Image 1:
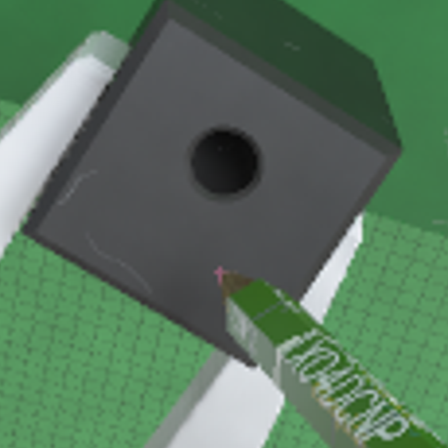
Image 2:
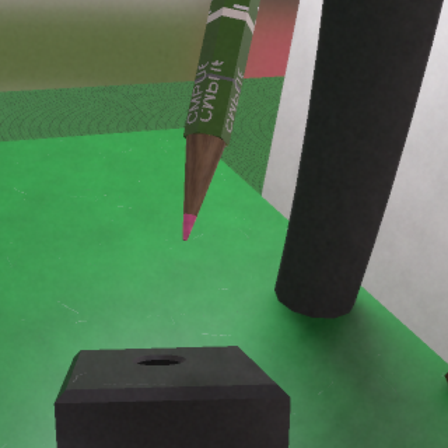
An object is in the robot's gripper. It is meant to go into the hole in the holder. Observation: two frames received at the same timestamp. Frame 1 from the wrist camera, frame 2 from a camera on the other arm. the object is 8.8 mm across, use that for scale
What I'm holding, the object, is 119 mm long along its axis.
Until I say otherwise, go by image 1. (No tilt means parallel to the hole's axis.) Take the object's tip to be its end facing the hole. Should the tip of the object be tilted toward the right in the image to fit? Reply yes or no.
yes

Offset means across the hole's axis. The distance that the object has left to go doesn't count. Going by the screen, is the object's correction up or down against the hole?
The correction is up on the screen.

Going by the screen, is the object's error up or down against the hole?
The error is down on the screen.

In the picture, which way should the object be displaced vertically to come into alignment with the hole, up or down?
Up
